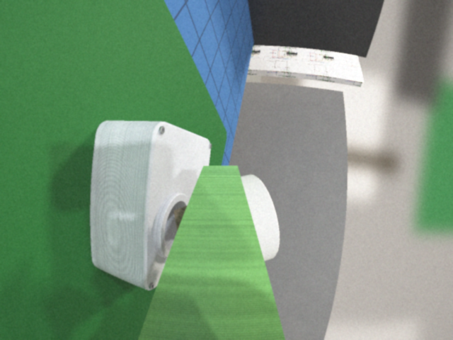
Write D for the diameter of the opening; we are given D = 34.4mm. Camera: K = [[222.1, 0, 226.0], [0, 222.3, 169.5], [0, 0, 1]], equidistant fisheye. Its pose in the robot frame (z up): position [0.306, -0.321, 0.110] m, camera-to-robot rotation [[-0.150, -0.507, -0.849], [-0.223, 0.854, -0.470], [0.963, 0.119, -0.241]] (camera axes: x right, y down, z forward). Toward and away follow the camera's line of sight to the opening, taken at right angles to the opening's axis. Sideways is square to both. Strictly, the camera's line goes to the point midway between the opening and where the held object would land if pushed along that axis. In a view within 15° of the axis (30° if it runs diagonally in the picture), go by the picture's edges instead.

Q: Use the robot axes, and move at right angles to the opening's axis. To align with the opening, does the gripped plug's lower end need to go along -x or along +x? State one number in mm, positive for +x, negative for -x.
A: -25.8
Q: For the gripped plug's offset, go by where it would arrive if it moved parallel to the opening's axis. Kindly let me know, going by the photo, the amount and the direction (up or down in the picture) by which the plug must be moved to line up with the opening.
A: Up, 4.9 mm
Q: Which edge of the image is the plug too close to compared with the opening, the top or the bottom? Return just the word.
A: bottom
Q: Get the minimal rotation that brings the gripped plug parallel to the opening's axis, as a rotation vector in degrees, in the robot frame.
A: [-29, 14, 0]
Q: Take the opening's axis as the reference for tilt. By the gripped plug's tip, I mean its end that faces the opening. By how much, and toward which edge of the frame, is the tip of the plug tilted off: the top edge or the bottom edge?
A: 25° toward the bottom edge
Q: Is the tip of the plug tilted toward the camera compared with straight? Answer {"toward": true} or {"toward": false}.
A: {"toward": true}
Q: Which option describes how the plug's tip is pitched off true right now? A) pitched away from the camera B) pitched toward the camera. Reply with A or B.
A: B
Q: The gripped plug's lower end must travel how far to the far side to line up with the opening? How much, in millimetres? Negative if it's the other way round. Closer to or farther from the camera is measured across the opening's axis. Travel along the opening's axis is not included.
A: 27.1
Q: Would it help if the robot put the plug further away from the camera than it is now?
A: Yes
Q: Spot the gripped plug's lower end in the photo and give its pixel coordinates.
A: (179, 235)
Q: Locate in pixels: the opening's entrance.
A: (177, 226)
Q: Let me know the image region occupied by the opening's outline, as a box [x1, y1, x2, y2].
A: [164, 200, 188, 252]
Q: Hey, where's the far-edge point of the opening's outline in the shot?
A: (186, 229)
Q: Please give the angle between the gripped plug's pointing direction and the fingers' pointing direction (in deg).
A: 106
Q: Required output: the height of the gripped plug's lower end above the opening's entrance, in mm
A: 14.4
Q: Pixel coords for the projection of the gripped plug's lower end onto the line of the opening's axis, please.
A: (198, 231)
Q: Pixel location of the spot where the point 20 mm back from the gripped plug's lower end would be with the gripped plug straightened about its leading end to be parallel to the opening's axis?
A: (216, 244)
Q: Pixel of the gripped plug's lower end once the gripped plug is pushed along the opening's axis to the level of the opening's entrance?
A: (156, 229)
